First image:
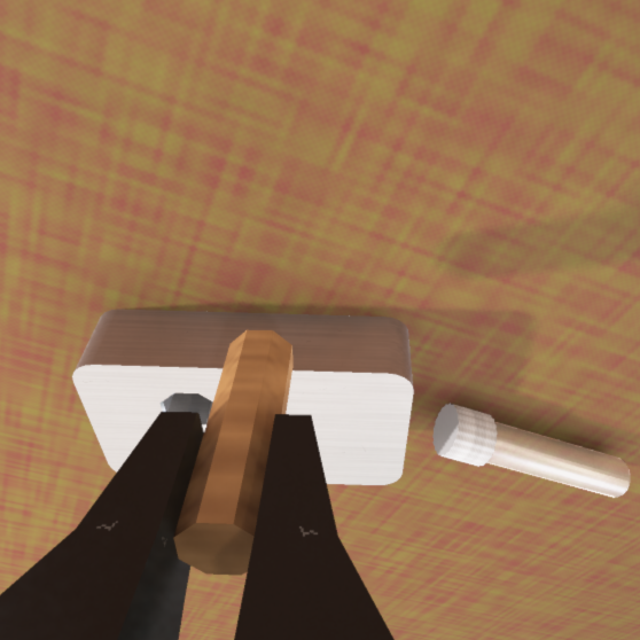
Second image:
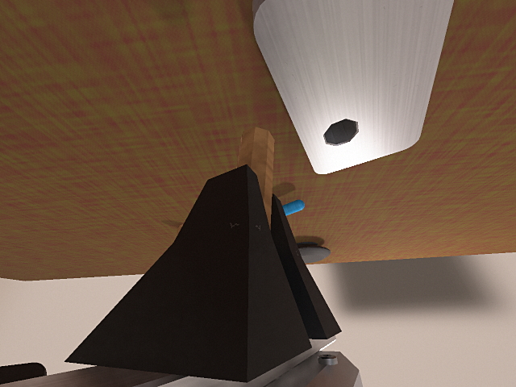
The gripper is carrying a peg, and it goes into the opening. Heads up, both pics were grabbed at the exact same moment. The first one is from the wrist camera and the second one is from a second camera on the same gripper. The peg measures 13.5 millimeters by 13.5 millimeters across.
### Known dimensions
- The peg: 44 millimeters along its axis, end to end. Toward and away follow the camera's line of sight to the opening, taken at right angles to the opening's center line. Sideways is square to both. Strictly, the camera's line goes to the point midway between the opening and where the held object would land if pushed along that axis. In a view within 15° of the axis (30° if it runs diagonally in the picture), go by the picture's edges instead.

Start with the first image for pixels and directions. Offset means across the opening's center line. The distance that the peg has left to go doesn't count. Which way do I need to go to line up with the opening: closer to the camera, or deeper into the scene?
Deeper into the scene.
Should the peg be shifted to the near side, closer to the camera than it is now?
No
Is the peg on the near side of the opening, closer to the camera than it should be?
Yes
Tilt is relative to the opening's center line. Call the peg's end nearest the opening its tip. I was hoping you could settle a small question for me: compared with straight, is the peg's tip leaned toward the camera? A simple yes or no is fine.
No
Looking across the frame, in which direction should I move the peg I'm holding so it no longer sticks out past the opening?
To the left.
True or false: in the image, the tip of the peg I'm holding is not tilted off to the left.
True
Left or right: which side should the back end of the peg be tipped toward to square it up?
Right
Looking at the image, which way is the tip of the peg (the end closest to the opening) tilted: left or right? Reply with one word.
right
